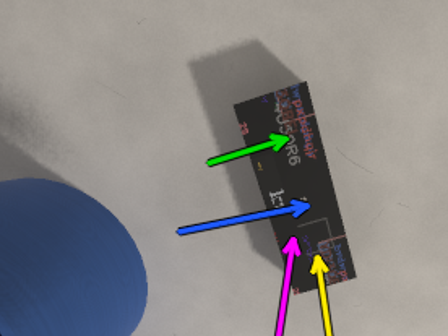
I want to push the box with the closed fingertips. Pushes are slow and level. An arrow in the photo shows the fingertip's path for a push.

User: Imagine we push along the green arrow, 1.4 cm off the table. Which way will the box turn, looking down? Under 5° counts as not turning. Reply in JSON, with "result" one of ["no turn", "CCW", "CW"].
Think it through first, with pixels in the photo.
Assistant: The push goes from [209, 162] to [286, 138].
In the photo, it goes mostly right.
The center of mass is at [300, 194].
The push's line passes above the center of mass.
Pushing right, above the center of mass, turns it clockwise.
Answer: {"result": "CW"}
